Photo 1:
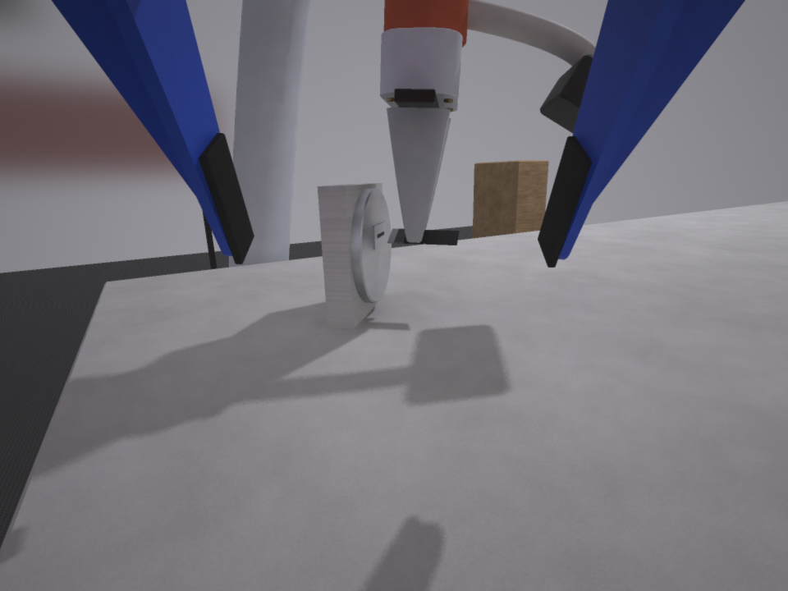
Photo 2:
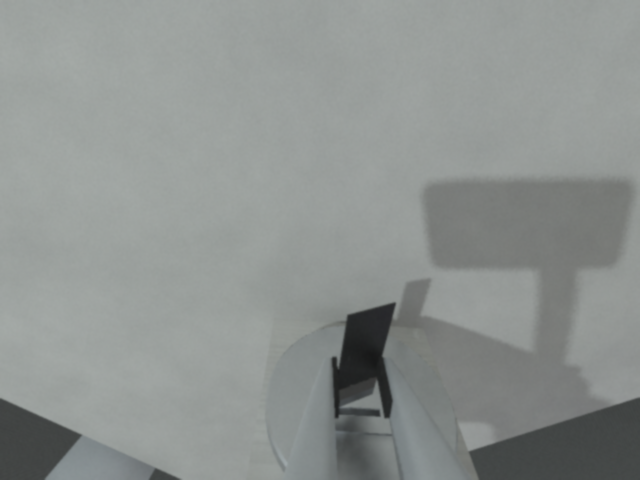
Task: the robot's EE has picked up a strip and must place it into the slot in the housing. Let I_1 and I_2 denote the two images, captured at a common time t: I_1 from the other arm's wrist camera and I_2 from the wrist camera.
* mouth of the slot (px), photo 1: (381, 234)
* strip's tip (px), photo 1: (390, 235)
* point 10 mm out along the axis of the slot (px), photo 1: (396, 235)
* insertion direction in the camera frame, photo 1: [-0.98, -0.04, 0.22]
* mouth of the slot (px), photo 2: (356, 411)
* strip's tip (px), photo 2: (352, 400)
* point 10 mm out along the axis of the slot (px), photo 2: (361, 395)
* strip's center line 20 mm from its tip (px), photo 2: (360, 362)
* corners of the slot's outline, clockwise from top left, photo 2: (332, 406), (380, 409), (381, 416), (332, 413)
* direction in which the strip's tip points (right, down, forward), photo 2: [-0.08, 0.86, 0.50]
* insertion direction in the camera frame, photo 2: [-0.09, 0.85, 0.52]
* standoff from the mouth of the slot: 5.4 mm
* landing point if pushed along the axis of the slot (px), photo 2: (350, 409)
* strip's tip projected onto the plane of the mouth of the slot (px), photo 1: (381, 235)

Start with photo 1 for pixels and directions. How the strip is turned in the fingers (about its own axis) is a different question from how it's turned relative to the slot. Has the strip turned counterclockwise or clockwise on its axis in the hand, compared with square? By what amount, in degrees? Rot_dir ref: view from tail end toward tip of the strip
24 degrees counterclockwise

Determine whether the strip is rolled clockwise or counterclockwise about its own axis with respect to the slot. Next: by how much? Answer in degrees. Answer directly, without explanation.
24 degrees counterclockwise

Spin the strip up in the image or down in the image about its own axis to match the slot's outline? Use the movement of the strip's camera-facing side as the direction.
up

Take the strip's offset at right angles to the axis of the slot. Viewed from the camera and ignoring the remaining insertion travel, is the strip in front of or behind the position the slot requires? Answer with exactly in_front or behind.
behind

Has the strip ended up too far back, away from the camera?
Yes

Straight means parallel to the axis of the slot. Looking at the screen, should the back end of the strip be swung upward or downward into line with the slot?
upward
